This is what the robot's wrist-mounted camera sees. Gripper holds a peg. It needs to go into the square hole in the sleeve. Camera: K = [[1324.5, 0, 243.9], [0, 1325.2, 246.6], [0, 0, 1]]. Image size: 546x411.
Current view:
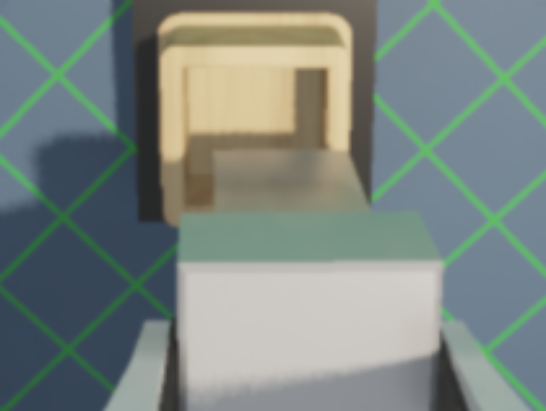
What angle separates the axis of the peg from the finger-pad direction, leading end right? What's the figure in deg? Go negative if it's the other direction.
-1

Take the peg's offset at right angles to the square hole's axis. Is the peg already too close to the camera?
No

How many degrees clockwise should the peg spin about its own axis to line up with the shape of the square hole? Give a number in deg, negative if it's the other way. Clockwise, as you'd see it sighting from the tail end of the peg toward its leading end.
0

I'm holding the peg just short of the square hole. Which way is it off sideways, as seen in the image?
Right.

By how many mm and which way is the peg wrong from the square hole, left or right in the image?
3.6 mm right

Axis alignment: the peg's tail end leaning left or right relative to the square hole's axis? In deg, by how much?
right, 1°

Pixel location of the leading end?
[279, 213]

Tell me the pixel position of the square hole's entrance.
[255, 138]

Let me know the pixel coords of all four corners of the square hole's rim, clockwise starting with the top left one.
[183, 68], [327, 68], [325, 206], [185, 206]

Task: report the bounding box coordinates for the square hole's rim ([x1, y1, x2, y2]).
[183, 68, 327, 206]

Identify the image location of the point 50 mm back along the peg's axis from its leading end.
[297, 318]

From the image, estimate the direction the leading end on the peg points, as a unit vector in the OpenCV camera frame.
[-0.03, -0.32, 0.95]

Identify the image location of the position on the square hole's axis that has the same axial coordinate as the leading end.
[255, 151]

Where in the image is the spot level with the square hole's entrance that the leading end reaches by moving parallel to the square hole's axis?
[278, 199]
